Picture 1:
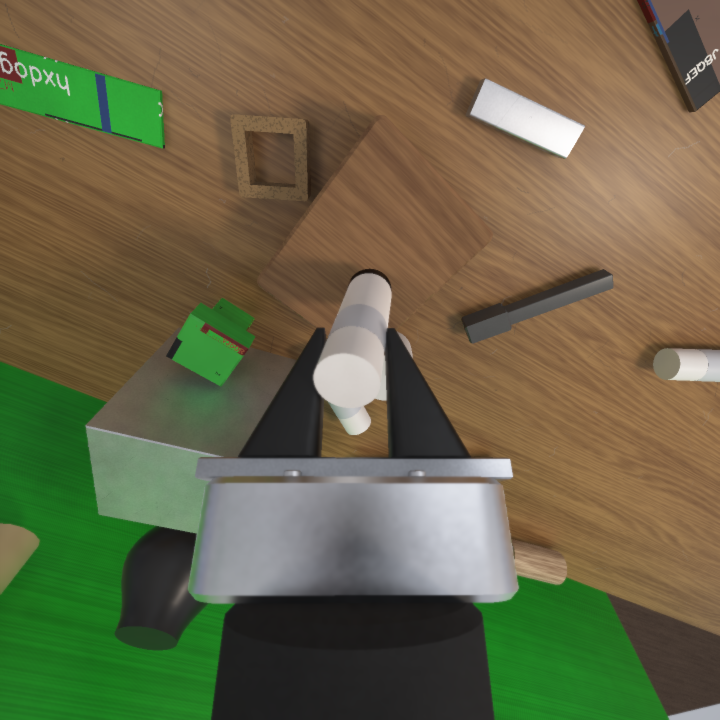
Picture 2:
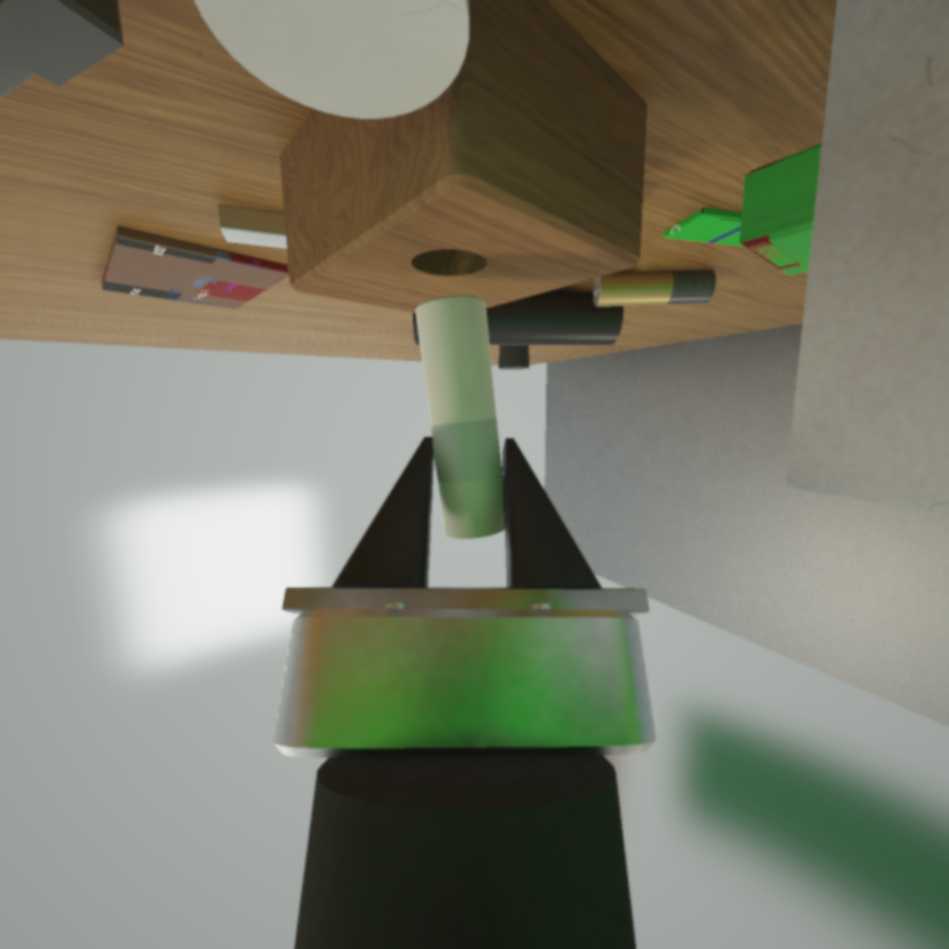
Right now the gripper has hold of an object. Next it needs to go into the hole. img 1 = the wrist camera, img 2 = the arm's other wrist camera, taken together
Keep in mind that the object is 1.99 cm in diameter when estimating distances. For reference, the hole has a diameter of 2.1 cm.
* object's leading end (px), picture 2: (450, 303)
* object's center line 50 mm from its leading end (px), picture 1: (354, 352)

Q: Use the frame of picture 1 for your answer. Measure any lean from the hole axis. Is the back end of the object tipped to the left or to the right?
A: left

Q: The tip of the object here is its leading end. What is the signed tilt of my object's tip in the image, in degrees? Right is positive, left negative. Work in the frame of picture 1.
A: 6°
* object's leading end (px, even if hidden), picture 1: (369, 293)
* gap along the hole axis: 9.9 mm
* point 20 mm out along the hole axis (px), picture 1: (369, 308)

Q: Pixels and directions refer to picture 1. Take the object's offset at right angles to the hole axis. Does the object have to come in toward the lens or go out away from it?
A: out

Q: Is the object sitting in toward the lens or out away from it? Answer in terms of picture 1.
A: in
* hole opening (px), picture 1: (369, 290)
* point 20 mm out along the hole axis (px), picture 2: (450, 339)
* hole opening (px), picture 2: (449, 263)
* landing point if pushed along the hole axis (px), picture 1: (369, 285)
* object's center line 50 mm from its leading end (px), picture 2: (469, 476)
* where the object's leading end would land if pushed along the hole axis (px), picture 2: (449, 266)
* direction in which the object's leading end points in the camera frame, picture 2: [-0.11, -0.98, -0.16]
